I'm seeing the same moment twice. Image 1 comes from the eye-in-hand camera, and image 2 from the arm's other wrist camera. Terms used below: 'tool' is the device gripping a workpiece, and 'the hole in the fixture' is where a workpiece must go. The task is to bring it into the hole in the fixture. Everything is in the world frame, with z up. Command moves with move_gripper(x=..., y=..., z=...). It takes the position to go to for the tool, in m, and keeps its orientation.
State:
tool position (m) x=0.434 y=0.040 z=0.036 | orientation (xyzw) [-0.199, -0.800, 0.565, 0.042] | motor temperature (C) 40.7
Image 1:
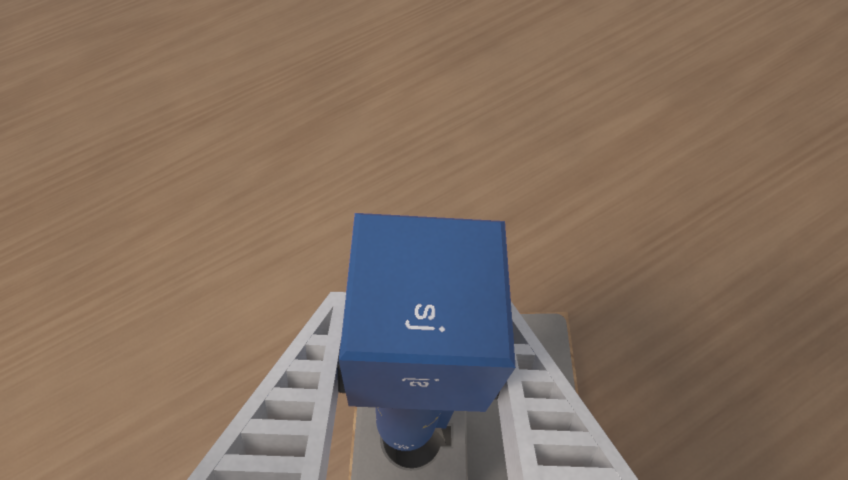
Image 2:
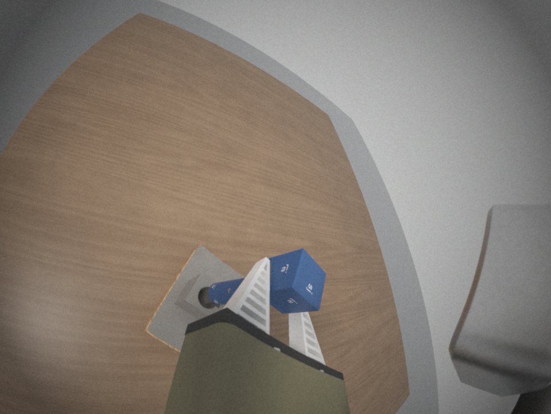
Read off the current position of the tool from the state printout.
x=0.434 y=0.040 z=0.036
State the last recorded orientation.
[-0.199, -0.800, 0.565, 0.042]
